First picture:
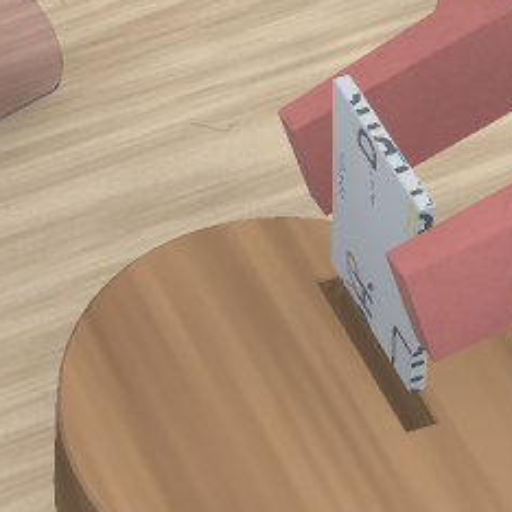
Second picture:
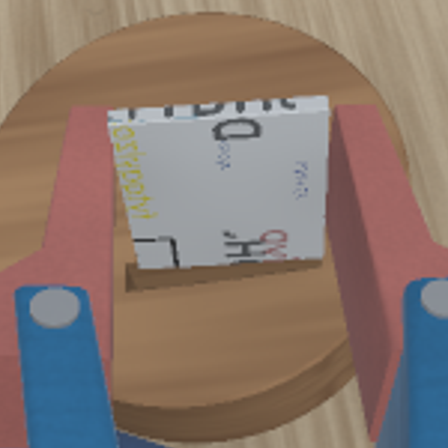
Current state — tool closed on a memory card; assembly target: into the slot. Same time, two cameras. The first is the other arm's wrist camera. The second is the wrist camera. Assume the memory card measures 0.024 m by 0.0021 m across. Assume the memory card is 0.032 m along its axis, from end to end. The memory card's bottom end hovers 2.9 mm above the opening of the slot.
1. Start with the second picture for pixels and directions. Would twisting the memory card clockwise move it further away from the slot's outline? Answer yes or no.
Yes
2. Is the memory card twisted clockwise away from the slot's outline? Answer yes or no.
Yes
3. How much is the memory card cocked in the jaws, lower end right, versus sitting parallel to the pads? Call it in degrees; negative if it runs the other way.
7
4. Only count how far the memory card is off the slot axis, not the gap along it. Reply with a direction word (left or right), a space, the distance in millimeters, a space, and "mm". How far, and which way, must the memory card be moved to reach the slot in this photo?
left 1 mm
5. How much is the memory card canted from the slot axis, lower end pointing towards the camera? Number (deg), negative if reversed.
5
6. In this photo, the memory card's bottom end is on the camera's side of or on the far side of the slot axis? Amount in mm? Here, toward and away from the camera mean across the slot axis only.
1 mm to the camera's side
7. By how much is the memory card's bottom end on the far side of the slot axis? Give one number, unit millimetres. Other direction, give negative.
-1
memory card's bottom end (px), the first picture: (377, 325)
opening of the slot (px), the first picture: (375, 349)
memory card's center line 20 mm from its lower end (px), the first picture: (380, 213)
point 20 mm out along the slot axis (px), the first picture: (400, 244)
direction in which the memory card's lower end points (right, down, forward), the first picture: [0.09, 0.59, 0.80]
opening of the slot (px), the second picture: (221, 264)
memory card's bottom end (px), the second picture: (230, 258)
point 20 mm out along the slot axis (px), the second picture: (199, 197)
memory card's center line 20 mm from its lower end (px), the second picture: (223, 172)
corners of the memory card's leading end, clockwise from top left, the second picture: (139, 256), (321, 244), (323, 258), (139, 269)
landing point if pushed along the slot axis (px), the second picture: (233, 266)
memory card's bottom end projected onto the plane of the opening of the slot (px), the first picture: (374, 339)
